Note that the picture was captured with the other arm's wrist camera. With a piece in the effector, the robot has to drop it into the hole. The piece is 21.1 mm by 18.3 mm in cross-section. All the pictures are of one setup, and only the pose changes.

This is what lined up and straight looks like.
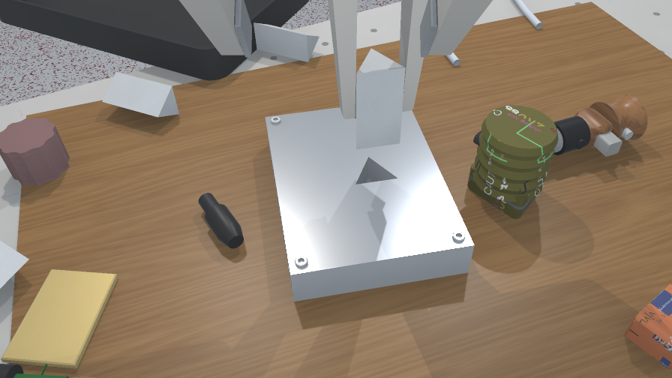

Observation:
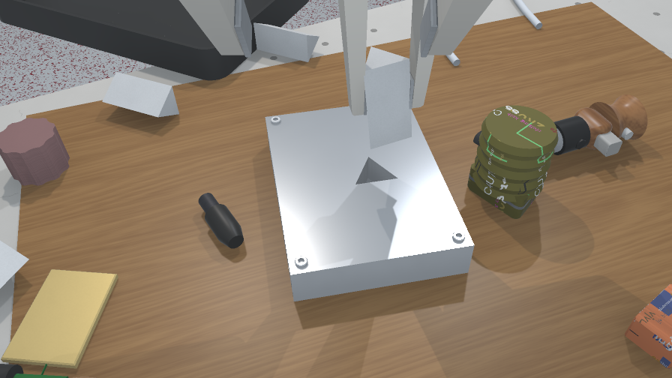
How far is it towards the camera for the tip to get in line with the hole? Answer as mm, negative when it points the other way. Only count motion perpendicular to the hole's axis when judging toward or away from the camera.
1.4
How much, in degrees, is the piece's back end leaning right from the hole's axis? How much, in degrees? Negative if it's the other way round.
-5.3
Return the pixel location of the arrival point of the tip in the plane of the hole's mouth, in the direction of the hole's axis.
(384, 171)
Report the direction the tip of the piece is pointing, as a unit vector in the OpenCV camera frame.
[0.11, 0.74, 0.67]

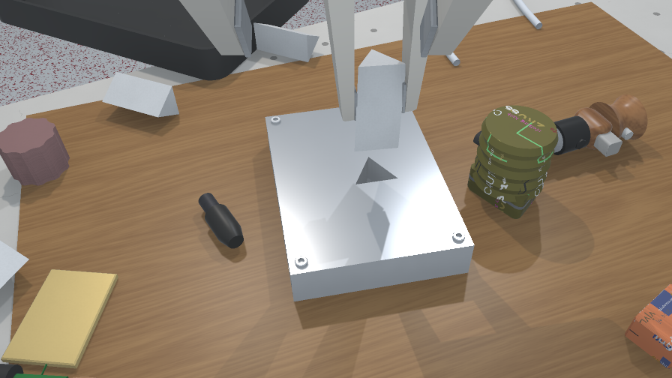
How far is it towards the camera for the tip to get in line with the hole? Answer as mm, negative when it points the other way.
-3.7
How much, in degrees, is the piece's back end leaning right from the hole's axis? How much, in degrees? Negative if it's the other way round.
1.8
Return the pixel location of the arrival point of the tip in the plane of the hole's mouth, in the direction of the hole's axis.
(372, 177)
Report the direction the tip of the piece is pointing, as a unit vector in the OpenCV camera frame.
[-0.02, 0.82, 0.58]

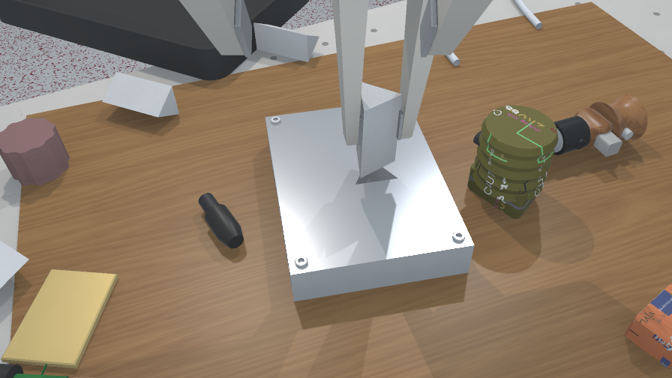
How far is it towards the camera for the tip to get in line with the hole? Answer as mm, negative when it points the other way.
-0.8
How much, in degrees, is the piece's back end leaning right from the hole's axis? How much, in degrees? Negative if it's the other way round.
1.8
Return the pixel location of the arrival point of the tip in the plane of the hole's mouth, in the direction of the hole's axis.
(370, 173)
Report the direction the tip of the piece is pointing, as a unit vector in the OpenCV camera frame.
[-0.01, 0.67, 0.74]

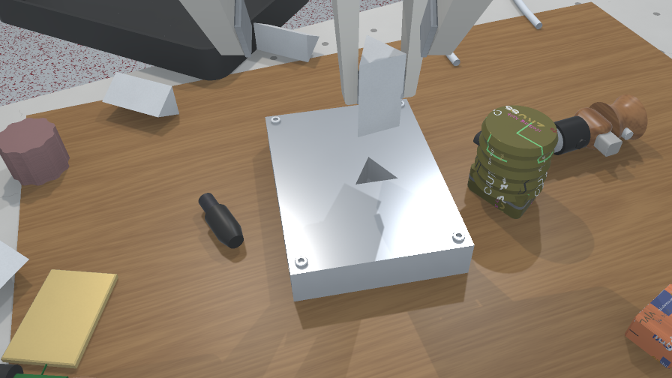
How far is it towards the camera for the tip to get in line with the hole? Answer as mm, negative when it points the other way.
3.6
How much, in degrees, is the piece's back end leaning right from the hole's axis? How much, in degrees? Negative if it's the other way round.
0.9
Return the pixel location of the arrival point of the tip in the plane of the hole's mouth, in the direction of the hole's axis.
(372, 168)
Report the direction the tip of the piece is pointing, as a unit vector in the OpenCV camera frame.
[0.01, 0.64, 0.77]

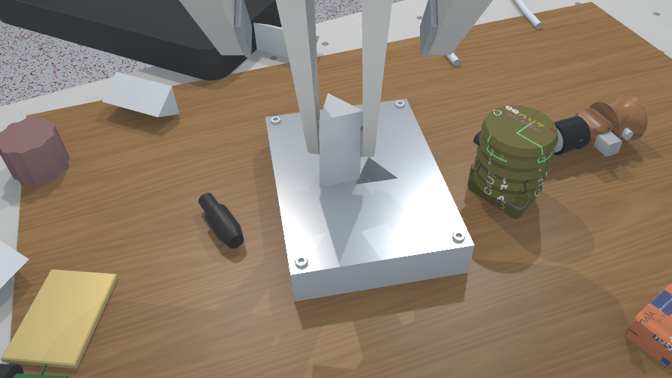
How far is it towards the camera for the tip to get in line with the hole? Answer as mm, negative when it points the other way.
-2.8
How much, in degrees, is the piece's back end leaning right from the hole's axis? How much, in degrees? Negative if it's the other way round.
2.1
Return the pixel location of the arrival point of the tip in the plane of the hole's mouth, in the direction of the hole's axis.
(335, 176)
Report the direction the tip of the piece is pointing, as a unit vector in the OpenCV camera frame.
[-0.02, 0.71, 0.70]

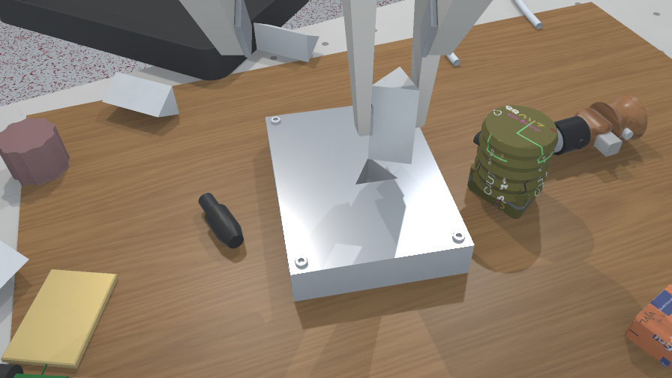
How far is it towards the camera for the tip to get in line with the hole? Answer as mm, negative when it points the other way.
1.4
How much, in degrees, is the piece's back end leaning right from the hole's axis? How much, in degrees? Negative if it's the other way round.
1.0
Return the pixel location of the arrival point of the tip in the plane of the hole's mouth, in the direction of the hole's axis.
(389, 171)
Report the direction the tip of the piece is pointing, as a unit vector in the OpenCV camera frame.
[0.00, 0.73, 0.68]

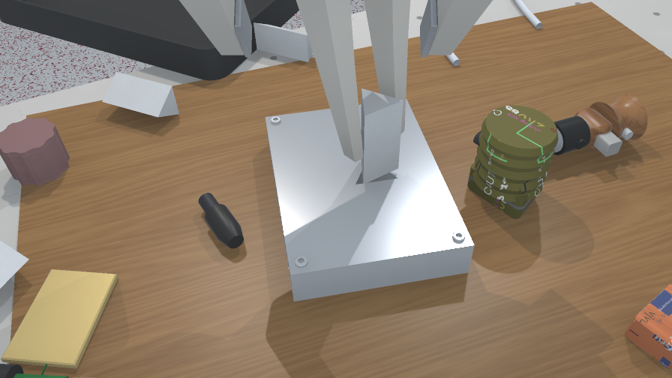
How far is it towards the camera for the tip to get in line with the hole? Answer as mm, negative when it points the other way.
0.0
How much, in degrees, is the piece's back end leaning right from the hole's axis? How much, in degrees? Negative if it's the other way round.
0.0
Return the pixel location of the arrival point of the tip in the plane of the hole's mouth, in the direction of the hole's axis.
(374, 173)
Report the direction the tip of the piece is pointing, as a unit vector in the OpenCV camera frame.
[0.02, 0.71, 0.70]
